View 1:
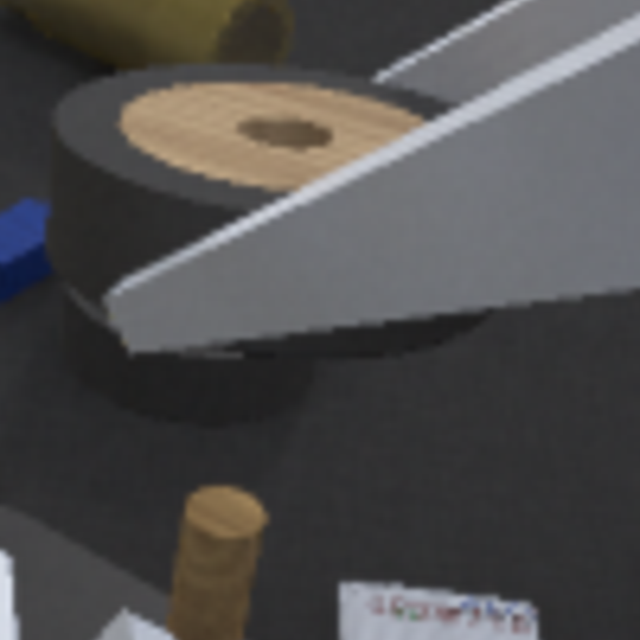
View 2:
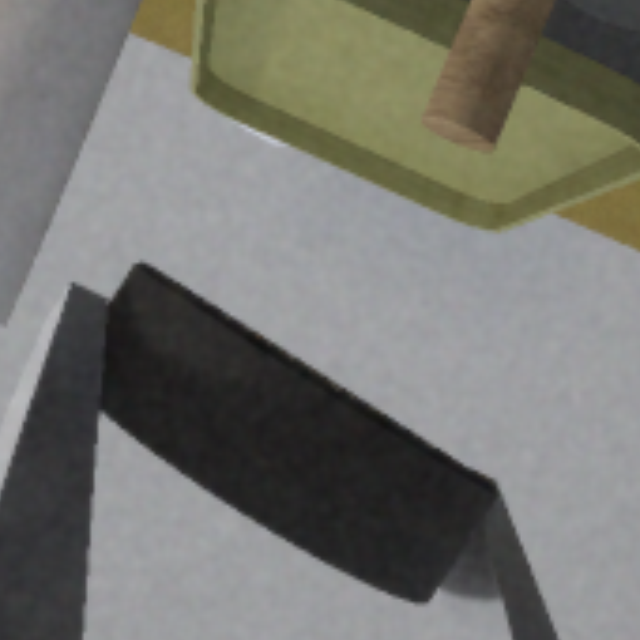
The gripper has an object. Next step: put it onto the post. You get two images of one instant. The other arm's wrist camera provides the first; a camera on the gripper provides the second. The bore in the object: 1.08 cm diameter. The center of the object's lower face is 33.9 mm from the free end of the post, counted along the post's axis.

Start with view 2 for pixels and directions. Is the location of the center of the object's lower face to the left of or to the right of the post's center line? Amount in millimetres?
Left, 3.7 mm
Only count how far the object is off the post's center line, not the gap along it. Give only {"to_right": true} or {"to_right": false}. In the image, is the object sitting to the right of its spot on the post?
{"to_right": false}
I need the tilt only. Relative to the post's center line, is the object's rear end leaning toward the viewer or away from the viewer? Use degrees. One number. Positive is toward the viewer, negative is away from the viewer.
-2
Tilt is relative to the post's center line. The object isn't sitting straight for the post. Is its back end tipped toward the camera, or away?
Away
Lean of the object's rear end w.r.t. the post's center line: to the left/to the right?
Left
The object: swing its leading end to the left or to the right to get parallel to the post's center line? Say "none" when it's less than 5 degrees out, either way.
Left
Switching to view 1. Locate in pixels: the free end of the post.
(225, 512)
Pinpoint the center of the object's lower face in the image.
(269, 263)
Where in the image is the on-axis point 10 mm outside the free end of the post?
(236, 447)
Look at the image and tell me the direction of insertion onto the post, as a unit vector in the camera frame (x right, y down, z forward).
[-0.08, 0.83, 0.55]
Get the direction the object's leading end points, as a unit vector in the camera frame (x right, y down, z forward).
[-0.06, 0.91, 0.41]
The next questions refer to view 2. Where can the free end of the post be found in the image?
(457, 134)
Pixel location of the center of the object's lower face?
(319, 374)
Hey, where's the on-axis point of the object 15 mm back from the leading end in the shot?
(252, 478)
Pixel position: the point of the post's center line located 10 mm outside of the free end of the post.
(426, 207)
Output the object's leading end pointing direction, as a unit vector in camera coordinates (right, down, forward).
[0.54, -0.84, 0.08]
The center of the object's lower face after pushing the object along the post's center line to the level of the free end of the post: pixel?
(429, 122)
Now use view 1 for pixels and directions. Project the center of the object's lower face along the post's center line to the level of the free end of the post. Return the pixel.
(228, 493)
